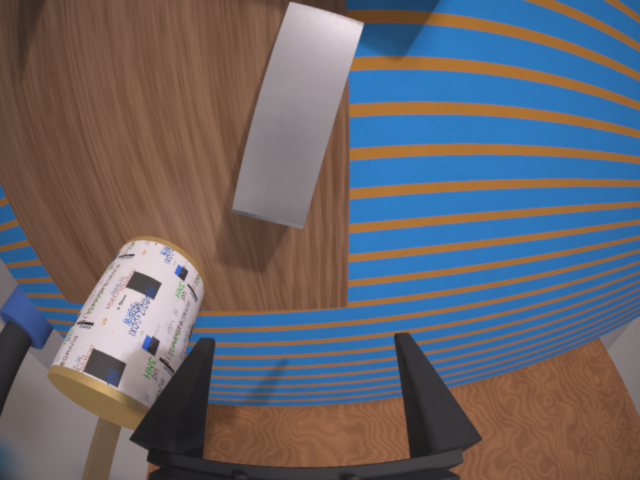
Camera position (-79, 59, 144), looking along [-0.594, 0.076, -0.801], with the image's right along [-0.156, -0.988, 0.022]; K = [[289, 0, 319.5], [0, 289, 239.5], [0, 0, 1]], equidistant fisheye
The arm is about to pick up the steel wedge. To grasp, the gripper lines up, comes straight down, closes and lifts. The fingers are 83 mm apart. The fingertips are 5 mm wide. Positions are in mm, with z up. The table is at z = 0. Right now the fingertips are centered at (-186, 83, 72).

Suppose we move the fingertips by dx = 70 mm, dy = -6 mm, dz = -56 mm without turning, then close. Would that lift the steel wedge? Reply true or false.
true

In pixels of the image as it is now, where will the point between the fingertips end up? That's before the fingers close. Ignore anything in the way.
(288, 143)

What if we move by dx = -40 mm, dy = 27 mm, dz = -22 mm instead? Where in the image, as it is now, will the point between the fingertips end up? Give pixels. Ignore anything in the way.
(272, 349)

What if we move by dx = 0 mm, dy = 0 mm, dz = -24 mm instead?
(303, 300)

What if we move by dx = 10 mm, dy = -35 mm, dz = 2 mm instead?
(382, 322)

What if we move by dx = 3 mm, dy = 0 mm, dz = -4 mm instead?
(301, 331)
